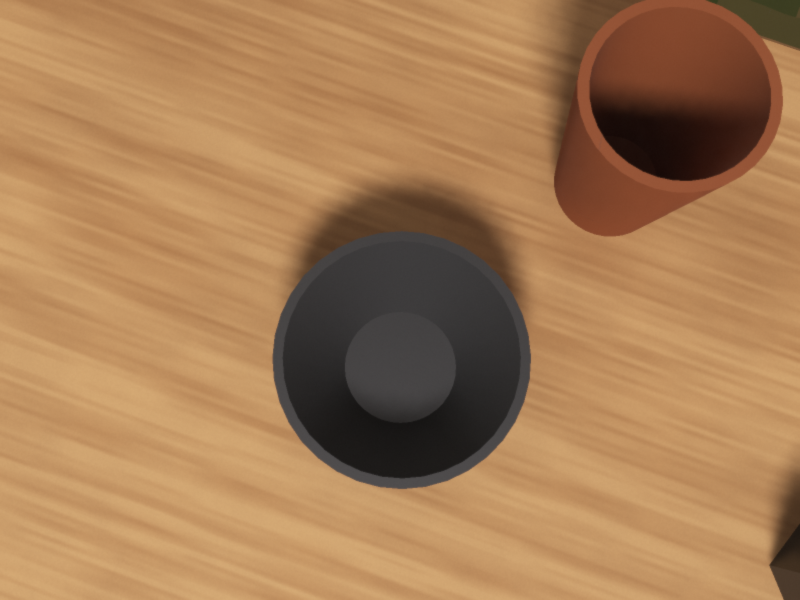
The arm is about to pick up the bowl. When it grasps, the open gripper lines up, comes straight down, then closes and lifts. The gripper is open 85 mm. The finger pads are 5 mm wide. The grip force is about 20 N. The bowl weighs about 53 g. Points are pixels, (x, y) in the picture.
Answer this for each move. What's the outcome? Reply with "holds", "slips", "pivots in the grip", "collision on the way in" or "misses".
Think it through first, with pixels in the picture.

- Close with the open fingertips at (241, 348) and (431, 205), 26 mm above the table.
Way in: clear.
The fingers overlap it by 12 mm from their tips.
They meet a corner or a slope.
That's too steep for friction to hold.
Answer: slips
